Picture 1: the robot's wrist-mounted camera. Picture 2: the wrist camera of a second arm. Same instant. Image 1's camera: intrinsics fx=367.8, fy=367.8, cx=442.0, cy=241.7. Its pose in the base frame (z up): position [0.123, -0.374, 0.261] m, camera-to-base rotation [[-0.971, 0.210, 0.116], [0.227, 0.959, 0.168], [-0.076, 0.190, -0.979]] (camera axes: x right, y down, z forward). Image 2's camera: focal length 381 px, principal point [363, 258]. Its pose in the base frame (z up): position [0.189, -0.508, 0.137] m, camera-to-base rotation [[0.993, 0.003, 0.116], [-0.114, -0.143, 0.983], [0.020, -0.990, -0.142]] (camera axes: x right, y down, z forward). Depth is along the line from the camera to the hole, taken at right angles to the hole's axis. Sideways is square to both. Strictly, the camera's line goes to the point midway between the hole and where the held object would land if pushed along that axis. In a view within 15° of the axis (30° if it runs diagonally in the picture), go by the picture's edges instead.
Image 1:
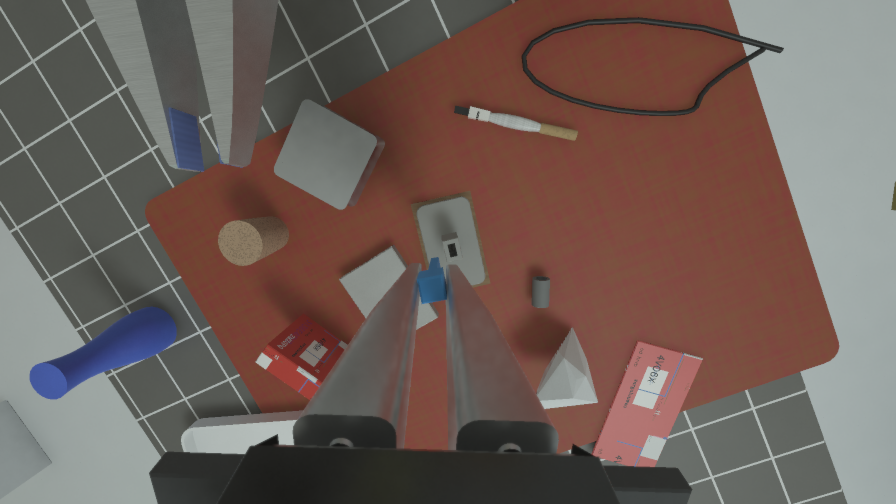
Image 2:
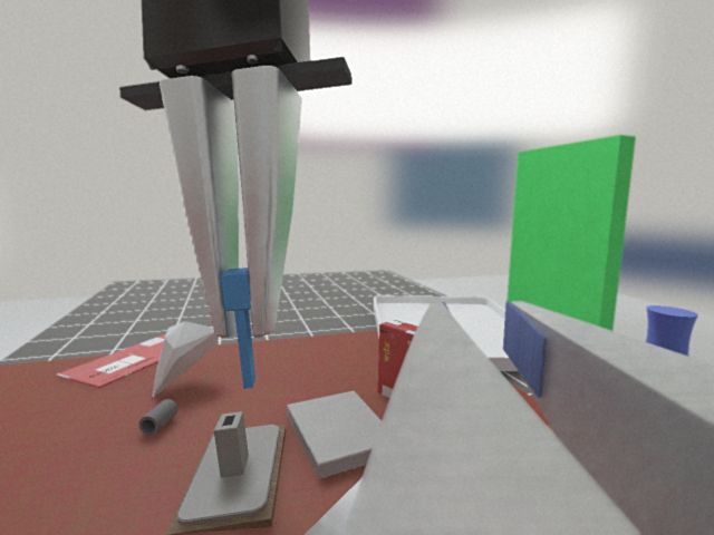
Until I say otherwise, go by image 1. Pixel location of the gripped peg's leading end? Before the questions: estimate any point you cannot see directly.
[436, 264]

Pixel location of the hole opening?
[452, 250]

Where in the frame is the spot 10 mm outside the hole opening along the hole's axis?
[453, 253]

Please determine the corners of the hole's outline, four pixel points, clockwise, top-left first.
[447, 244], [454, 242], [457, 255], [450, 257]

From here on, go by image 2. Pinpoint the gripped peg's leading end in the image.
[249, 384]

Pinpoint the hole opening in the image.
[228, 420]

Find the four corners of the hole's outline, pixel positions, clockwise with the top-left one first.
[225, 416], [235, 414], [231, 424], [221, 426]

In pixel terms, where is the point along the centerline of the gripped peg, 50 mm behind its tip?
[239, 286]

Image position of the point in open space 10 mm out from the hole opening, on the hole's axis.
[226, 401]

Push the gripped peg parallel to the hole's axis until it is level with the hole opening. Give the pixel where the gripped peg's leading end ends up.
[253, 414]

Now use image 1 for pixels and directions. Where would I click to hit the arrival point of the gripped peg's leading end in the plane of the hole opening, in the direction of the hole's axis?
[436, 258]

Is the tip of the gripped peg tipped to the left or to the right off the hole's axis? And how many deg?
Right, 2 degrees

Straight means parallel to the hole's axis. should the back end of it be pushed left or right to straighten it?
right

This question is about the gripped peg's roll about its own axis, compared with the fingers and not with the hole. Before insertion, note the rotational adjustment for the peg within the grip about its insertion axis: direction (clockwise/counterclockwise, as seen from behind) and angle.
Clockwise, 14°

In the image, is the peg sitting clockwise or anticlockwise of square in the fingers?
anticlockwise

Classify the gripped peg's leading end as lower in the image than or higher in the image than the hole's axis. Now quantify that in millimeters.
Lower, 5.4 mm

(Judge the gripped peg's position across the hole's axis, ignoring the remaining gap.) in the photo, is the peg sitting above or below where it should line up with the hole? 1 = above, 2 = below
2

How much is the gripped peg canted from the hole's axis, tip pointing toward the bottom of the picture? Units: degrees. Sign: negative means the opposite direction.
2

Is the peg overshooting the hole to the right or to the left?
left

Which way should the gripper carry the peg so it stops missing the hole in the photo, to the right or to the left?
It should carry it to the right.

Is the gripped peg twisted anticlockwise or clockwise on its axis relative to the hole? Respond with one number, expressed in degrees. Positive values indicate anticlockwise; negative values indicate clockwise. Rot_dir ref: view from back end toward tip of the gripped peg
-2
